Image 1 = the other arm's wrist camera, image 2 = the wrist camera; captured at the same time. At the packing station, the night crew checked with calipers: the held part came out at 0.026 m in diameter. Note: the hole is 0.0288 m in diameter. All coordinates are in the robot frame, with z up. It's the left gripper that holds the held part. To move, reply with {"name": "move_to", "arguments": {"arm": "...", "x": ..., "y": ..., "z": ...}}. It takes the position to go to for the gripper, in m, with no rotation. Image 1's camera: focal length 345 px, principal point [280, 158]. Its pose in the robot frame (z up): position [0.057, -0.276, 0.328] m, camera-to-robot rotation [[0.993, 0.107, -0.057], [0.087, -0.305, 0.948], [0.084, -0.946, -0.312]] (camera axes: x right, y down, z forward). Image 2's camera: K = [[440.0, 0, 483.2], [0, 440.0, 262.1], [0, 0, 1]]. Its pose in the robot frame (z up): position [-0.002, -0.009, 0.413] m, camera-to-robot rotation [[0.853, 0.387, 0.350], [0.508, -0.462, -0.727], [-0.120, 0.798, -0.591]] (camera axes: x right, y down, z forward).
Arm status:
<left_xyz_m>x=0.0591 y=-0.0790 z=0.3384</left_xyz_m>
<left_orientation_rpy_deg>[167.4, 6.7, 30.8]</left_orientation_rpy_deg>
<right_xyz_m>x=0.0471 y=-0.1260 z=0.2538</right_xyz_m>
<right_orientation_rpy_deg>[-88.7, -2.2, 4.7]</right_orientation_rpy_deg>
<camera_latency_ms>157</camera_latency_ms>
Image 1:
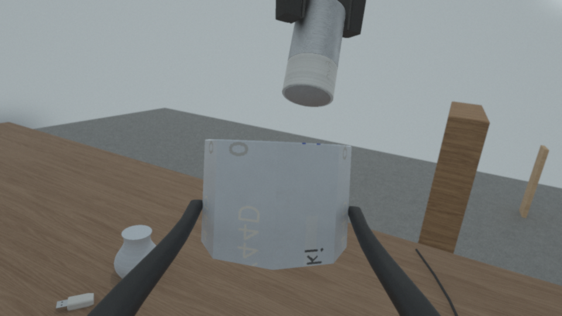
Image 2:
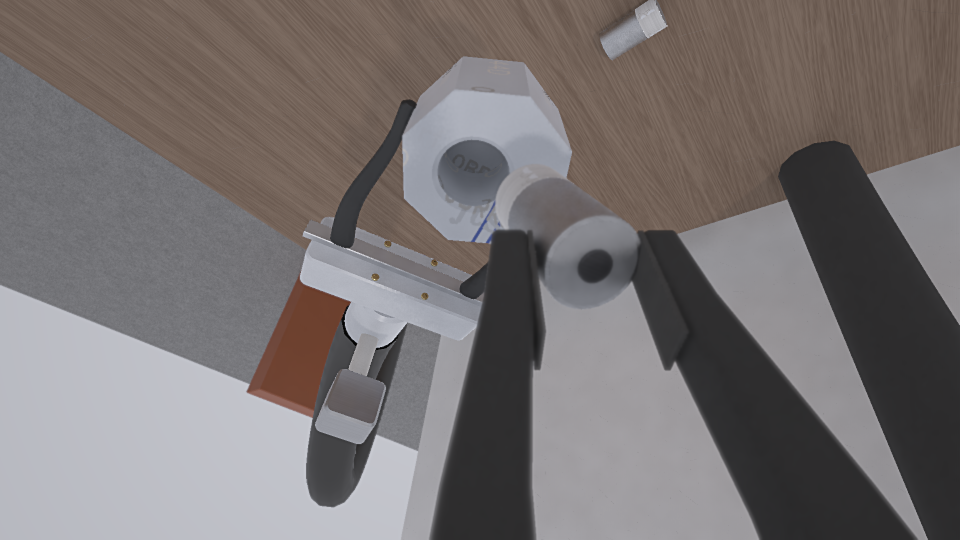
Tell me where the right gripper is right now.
x=0.0471 y=-0.1260 z=0.2538

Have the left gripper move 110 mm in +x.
{"name": "move_to", "arguments": {"arm": "left", "x": 0.1691, "y": -0.0790, "z": 0.3384}}
